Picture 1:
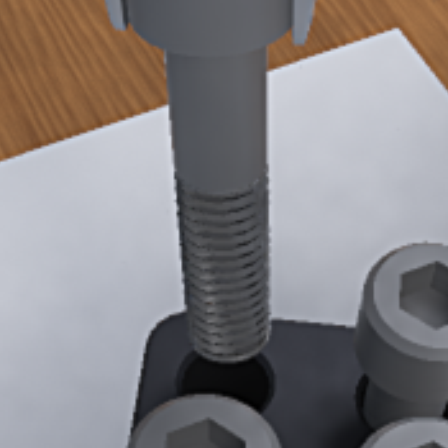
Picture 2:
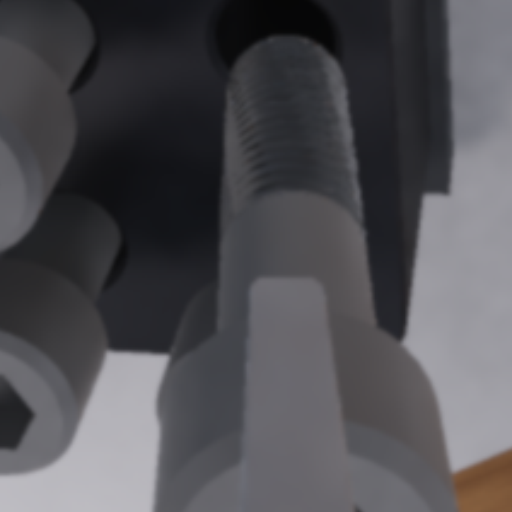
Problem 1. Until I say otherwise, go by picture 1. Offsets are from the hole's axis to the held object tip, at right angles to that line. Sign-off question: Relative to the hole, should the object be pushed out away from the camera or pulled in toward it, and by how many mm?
In toward the camera, 3.6 mm
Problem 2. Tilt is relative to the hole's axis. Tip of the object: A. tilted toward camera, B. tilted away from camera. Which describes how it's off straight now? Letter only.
A
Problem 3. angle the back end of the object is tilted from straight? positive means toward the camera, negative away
-11°
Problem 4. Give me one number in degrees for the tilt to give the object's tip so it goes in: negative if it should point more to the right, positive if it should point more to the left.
+3°
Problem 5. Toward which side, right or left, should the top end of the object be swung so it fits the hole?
right
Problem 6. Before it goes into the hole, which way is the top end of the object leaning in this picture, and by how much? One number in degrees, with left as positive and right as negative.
3°
